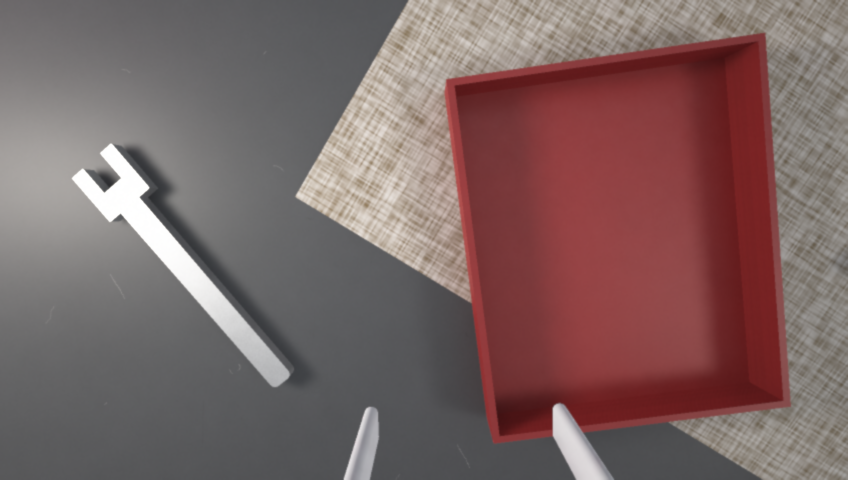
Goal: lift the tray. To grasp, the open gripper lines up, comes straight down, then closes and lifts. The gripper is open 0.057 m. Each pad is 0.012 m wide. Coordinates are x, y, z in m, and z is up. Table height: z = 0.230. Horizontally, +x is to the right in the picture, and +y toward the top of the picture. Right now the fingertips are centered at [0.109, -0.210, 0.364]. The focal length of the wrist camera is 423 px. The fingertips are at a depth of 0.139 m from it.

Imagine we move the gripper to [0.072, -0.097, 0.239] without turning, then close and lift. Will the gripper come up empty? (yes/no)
yes

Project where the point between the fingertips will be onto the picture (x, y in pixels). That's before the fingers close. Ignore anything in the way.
[387, 134]

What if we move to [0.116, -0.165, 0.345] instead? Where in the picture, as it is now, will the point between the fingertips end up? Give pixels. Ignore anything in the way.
[480, 276]

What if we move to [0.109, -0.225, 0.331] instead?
[458, 417]

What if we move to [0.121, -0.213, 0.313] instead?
[482, 370]

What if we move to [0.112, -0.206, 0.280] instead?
[457, 332]

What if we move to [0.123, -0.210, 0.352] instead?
[501, 405]

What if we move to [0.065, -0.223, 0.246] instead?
[376, 343]

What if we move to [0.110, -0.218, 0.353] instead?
[464, 429]

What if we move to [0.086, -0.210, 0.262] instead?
[409, 329]
